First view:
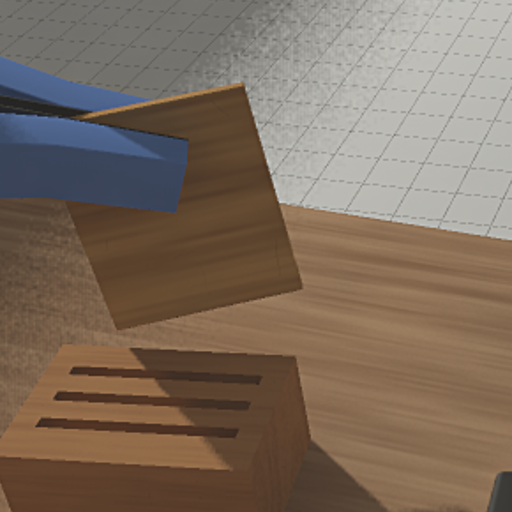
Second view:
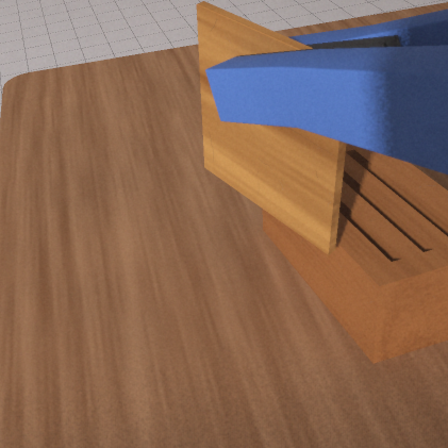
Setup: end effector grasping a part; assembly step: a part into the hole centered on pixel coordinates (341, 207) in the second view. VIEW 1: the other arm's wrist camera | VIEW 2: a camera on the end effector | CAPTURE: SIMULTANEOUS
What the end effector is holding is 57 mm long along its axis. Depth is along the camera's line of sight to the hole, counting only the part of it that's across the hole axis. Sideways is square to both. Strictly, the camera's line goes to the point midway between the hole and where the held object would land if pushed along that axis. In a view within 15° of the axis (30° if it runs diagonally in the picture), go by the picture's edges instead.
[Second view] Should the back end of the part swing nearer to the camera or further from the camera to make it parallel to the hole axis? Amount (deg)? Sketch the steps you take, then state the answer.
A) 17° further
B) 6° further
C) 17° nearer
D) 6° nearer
Lower end at (264, 205)
50 mm back along its center line: (266, 55)
If it were straight, that would be at (259, 45)
The difference has a component of 9.3 px nearer to the camera
At about 1.79 px/mm, that's 9.3 / 1.79 = 5.2 mm
Its back end leans asin(5.2 / 50) = 6° that way, so its lower end points further from the camera
Answer: B
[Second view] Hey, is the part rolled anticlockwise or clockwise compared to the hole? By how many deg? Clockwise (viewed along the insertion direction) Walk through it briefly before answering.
Across its lower end, its midline runs from (207, 166) to (331, 253)
Matched to the hole, that would run from (227, 157) to (308, 264)
So it's rolled about 18° anticlockwise
Answer: anticlockwise, 18°
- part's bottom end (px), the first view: (211, 307)
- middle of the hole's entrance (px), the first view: (165, 375)
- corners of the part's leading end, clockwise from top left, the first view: (118, 325), (302, 284), (303, 289), (117, 331)
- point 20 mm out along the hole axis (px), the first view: (147, 308)
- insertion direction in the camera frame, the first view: [0.02, 0.82, 0.57]
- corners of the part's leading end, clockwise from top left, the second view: (204, 168), (210, 164), (335, 250), (328, 255)
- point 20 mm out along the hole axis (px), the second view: (344, 148)
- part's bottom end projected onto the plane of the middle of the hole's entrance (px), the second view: (264, 217)
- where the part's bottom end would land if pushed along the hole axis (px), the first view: (214, 320)
